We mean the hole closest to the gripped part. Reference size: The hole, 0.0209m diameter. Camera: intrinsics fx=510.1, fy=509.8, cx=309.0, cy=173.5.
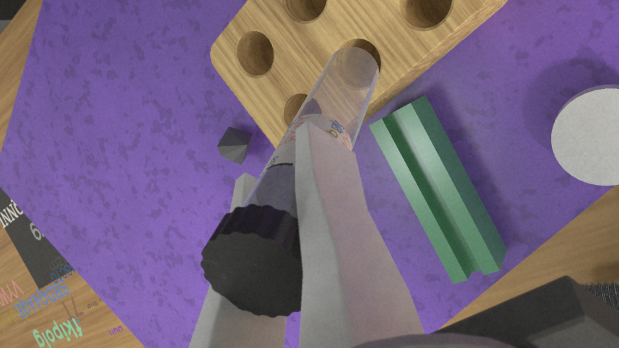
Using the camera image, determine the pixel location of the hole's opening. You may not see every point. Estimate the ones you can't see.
[357, 63]
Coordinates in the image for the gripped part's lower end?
[352, 71]
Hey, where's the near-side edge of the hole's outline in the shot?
[379, 57]
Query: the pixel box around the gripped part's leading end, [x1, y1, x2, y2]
[329, 48, 376, 92]
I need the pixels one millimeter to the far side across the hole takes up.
2.2
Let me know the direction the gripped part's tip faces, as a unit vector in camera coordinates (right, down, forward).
[0.26, -0.56, 0.79]
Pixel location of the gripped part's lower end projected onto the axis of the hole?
[331, 70]
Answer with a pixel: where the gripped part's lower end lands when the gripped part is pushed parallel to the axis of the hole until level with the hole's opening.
[377, 64]
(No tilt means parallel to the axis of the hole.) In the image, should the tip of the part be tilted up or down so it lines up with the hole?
down
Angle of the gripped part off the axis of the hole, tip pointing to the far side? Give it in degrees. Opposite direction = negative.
7
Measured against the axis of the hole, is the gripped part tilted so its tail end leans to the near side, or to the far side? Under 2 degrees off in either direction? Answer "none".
Near side
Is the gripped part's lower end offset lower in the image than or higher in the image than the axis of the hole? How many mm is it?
2.3 mm lower
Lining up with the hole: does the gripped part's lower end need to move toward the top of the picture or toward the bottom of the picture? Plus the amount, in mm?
2.3 mm up
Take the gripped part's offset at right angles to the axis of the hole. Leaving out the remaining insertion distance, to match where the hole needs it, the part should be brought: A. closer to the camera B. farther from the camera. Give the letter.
B
